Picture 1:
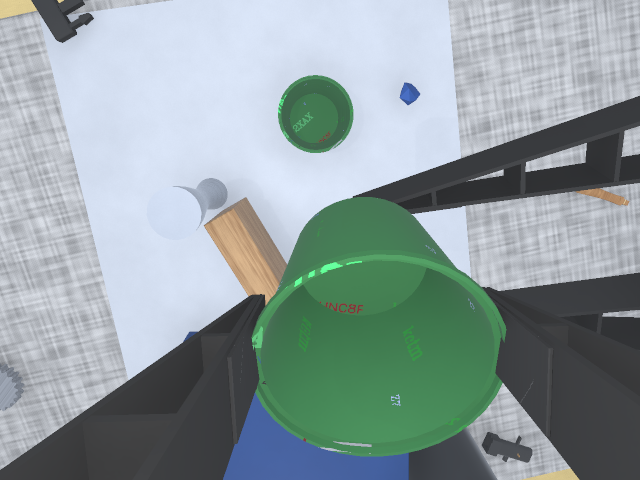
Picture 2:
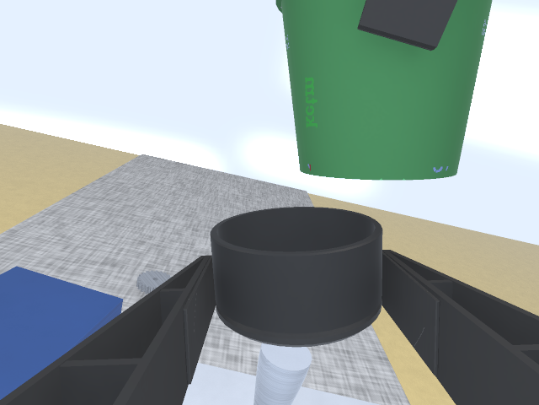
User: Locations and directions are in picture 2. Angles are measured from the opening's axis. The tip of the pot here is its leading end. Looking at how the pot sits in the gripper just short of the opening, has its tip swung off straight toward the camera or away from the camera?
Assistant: Its tip has swung 2° toward the camera.
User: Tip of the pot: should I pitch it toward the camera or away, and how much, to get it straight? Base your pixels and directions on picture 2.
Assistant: Away, 2°
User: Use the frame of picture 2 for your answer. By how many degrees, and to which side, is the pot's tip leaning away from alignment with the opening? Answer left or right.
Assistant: 2 degrees, left
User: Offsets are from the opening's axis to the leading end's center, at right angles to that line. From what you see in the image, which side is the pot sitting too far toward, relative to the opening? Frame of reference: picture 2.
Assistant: The right
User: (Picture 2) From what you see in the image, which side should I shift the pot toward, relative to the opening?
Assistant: The left
